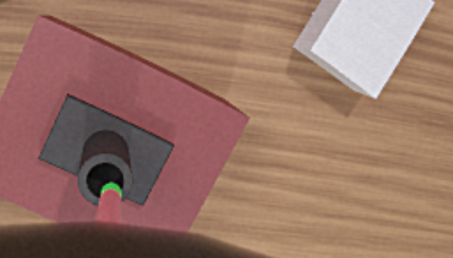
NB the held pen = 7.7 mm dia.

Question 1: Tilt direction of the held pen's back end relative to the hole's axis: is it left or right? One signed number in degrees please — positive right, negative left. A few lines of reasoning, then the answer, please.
Leading end at (111, 192)
30 mm back along its center line: (109, 207)
If it were straight, that would be at (111, 218)
The difference has a component of 2.3 px left
At about 2.96 px/mm, that's 2.3 / 2.96 = 0.8 mm
Its back end leans asin(0.8 / 30) = 2° that way, so its leading end points right
So: -2
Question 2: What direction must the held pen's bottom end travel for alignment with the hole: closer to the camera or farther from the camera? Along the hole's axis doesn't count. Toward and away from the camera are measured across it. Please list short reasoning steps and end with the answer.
Leading end at (111, 192), hole at (105, 181)
Gap along the axis ≈ 4.3 mm
Pushed straight in, it lands at (111, 189)
Its miss has a component of 8.3 px farther from the camera
Scale that way ≈ 2.45 px/mm
Offset = 8.3 / 2.45 = 3.4 mm
So: closer
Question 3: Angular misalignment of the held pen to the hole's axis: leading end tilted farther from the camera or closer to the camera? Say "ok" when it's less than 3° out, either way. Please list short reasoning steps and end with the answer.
Leading end at (111, 192)
30 mm back along its center line: (109, 207)
If it were straight, that would be at (111, 218)
The difference has a component of 10.5 px closer to the camera
At about 2.81 px/mm, that's 10.5 / 2.81 = 3.7 mm
Its back end leans asin(3.7 / 30) = 7° that way, so its leading end points farther from the camera
So: farther
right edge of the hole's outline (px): (123, 181)
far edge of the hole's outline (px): (105, 198)
